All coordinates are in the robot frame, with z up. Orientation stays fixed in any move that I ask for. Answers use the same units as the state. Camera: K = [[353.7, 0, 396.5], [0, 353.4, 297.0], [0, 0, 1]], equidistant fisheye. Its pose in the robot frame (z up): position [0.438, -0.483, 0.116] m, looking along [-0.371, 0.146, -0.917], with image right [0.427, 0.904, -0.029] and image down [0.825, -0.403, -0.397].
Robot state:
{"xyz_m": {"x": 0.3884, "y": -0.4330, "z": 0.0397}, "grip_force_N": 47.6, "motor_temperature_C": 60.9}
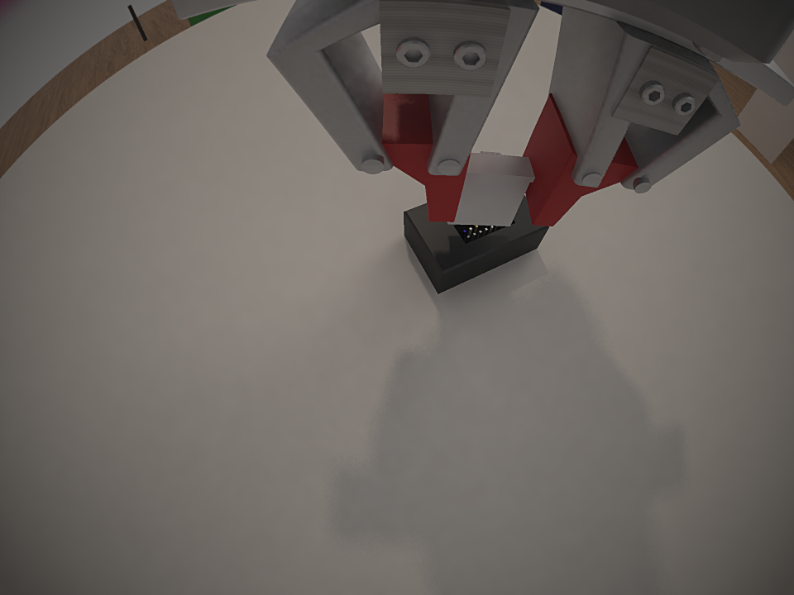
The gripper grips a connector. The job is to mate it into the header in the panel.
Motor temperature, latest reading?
60.9 C
